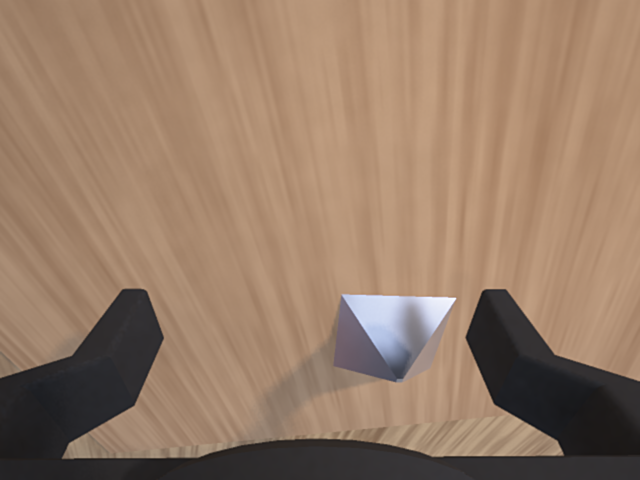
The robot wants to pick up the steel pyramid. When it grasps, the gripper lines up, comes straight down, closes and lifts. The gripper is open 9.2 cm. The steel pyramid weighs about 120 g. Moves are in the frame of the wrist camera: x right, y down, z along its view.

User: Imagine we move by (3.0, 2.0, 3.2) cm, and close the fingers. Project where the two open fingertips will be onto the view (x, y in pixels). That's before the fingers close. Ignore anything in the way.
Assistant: (274, 350) and (516, 350)

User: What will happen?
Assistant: It slips out of the fingers as they lift.

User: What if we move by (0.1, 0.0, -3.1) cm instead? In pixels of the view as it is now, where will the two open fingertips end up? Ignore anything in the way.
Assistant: (91, 347) and (539, 346)

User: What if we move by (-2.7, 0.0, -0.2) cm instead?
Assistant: (58, 317) and (382, 317)

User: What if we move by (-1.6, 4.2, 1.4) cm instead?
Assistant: (125, 435) and (405, 434)

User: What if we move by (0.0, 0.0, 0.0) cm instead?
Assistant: (155, 315) and (472, 315)

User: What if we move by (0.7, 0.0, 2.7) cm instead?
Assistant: (210, 300) and (461, 300)

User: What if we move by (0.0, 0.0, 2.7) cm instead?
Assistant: (190, 300) and (441, 300)
